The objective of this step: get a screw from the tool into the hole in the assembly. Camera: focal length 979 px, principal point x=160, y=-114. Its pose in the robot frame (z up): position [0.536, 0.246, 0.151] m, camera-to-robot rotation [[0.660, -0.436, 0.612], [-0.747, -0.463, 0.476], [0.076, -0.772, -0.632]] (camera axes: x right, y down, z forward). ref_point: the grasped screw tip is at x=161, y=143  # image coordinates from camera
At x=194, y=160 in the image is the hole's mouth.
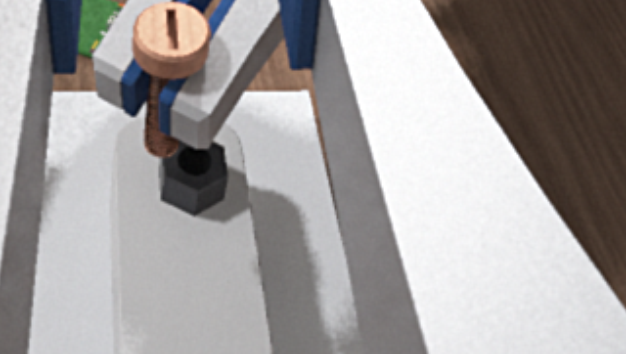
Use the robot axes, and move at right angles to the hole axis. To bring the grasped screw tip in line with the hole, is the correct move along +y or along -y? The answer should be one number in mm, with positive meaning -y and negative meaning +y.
-1.7
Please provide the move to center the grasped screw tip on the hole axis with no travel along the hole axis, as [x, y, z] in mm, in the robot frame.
[13.9, 1.7, 0.0]
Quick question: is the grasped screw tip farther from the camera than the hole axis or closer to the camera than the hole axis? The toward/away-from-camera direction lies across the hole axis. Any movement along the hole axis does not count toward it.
closer
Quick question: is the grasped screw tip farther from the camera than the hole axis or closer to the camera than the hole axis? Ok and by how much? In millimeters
closer, 12.5 mm
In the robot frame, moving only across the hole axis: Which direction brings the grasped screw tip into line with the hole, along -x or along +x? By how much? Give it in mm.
+x, 13.9 mm
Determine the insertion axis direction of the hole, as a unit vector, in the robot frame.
[0.00, 0.00, -1.00]
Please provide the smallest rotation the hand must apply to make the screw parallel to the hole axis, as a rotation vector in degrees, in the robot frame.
[0, 2, 0]
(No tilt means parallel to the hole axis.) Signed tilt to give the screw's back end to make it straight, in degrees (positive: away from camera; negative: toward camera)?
+1.8°
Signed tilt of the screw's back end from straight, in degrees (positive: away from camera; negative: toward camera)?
-1.8°
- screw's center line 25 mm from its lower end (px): x=170, y=44
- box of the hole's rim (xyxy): [177, 145, 212, 175]
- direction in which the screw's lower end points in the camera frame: [-0.06, 0.75, 0.66]
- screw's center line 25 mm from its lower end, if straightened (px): x=173, y=40
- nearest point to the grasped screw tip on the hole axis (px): x=206, y=89
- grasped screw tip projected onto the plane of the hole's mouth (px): x=152, y=213
